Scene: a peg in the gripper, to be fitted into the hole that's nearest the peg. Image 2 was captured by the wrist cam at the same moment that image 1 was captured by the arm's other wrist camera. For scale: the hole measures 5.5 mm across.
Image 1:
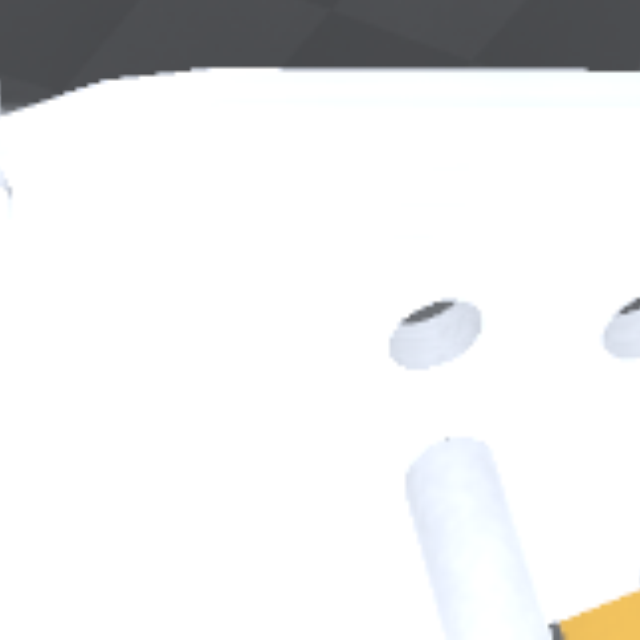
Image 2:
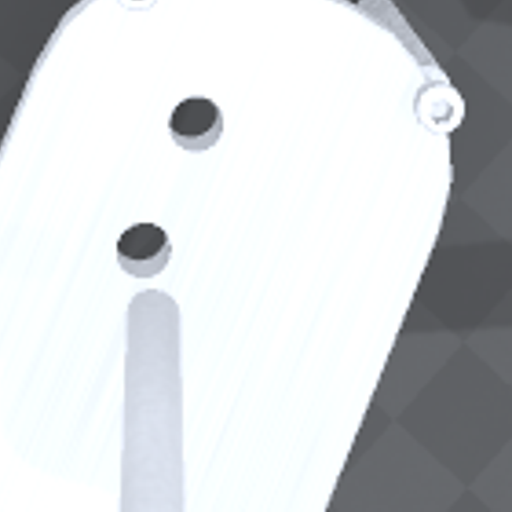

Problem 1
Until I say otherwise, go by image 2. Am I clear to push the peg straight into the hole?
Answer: Not yet. Swing the peg's tail end 7.9° to the right, pivoting on its leading end. Shift the peg 1.4 mm nearer to the camera. Then push it straight in.
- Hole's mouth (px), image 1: x=435, y=335
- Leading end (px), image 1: x=447, y=469
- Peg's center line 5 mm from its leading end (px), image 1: x=472, y=552
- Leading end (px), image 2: x=153, y=313
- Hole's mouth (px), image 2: x=143, y=250
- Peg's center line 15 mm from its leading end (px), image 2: x=152, y=432
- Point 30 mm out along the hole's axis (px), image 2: x=192, y=481
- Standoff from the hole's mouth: 7.5 mm
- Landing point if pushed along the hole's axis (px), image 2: x=143, y=265
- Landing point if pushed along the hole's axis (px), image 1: x=410, y=343
